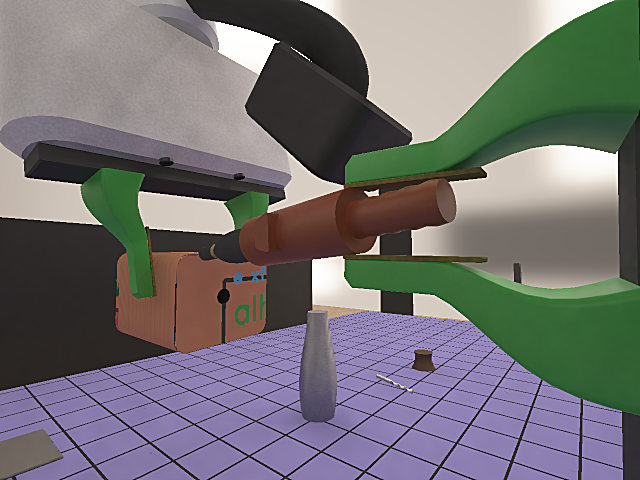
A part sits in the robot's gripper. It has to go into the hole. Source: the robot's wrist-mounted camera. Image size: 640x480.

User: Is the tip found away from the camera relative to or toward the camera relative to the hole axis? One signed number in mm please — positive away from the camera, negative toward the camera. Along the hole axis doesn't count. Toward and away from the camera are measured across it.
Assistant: -13.7
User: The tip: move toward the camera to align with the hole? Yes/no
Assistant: no
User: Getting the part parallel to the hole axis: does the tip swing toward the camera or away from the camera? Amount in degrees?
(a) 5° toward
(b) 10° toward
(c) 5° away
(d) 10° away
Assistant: b
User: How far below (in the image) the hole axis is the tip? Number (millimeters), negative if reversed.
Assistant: -14.5
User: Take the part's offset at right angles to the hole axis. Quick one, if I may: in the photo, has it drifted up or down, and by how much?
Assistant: Up, 14.5 mm
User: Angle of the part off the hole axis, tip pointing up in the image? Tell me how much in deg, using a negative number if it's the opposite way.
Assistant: -5
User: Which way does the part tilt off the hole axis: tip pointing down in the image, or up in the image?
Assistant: down
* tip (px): (205, 253)
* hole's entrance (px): (223, 296)
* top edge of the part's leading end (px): (205, 247)
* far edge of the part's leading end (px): (211, 254)
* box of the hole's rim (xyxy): [217, 289, 229, 303]
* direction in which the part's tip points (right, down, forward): [-0.70, 0.13, 0.70]
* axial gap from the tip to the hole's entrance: 4.6 mm
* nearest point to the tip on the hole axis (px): (231, 297)
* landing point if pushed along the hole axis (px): (197, 253)
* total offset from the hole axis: 19.9 mm
